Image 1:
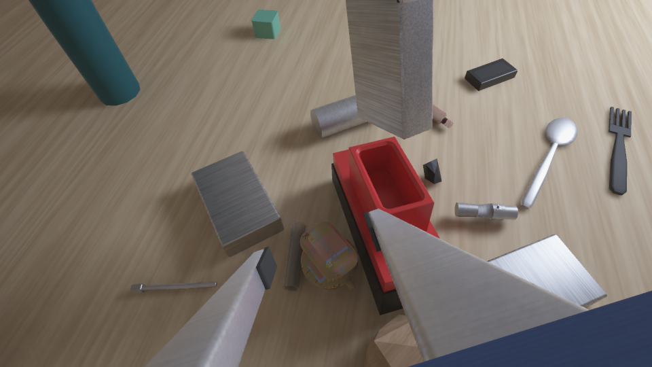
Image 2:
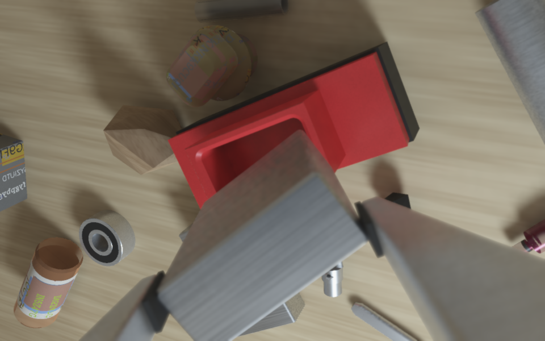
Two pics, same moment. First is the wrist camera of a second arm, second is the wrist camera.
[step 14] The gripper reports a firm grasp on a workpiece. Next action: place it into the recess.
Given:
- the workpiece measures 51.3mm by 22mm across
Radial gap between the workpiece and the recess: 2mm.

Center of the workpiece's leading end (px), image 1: (392, 122)
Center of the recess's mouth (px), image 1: (388, 172)
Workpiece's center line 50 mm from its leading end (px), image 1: (388, 40)
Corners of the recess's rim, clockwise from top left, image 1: (357, 149), (391, 141), (423, 198), (384, 208)
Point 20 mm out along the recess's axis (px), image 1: (390, 151)
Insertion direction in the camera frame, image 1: [0.07, 0.65, 0.76]
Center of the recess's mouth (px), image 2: (255, 161)
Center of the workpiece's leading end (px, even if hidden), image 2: (267, 187)
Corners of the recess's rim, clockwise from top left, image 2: (196, 155), (297, 116), (319, 168), (218, 202)
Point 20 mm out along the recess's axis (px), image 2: (240, 175)
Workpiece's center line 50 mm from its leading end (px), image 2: (264, 224)
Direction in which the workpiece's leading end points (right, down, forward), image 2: [0.01, -0.20, 0.98]
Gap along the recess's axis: 30.4 mm
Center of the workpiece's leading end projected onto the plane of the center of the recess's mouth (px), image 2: (287, 164)
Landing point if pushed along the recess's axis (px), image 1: (389, 156)
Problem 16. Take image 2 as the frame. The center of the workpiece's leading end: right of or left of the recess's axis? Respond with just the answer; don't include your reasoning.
Right
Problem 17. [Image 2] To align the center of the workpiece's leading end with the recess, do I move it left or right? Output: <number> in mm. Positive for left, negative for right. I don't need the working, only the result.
15.5
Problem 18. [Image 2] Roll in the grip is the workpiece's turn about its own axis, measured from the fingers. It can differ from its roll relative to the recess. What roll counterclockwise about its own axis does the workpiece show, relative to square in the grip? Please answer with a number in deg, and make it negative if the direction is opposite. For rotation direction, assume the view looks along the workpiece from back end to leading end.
18
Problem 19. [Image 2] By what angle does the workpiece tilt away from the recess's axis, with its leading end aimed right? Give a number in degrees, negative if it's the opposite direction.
-17
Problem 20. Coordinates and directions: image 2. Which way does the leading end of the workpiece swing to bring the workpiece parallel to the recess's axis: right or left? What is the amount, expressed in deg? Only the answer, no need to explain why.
Right, 17 degrees
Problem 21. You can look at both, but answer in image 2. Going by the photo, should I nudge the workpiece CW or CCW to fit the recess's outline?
Nudge it 15° CW.
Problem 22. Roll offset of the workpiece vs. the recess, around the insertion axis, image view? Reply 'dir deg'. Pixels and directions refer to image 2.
ccw 15
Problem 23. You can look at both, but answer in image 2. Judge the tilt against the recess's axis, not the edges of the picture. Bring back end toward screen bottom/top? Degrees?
Toward screen bottom, 7°
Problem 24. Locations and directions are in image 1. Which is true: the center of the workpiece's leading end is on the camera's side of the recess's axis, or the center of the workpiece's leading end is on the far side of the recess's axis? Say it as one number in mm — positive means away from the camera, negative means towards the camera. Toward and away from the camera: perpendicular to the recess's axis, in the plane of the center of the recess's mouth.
15.5
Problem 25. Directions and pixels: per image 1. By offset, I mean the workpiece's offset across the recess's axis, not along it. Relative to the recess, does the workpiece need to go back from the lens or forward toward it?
Forward toward the lens, 15.5 mm.
